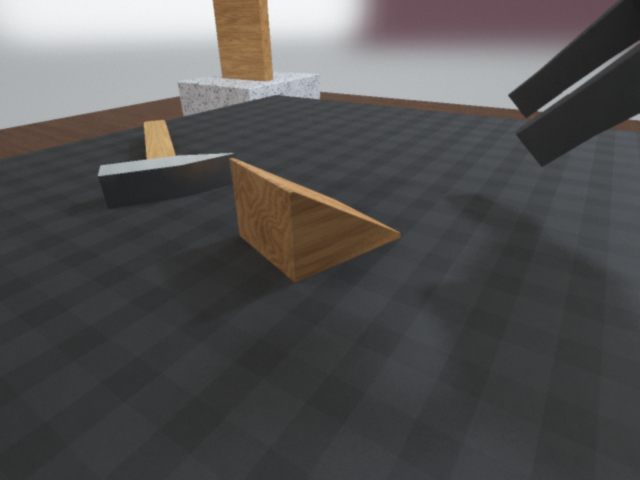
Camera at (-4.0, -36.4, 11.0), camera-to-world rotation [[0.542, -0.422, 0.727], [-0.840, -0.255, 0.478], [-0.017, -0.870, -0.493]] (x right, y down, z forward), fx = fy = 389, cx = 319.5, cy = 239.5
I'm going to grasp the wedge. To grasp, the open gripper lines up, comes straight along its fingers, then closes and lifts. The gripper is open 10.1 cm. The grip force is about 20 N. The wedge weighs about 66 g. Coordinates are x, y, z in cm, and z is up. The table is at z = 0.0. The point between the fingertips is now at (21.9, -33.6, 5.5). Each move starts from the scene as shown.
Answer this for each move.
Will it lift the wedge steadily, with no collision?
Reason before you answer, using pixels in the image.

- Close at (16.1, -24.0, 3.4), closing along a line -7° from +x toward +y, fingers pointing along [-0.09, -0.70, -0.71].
Open fingertips: (271, 183) and (374, 142)
Their height above the table: 3.4 cm
Way in: a finger hits the wedge at (237, 159).
Answer: No

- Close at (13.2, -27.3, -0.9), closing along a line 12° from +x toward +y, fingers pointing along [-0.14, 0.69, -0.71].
Open fingertips: (322, 305) and (374, 217)
Their height above the table: -0.9 cm
Way in: a finger hits the table at (369, 303).
Answer: No
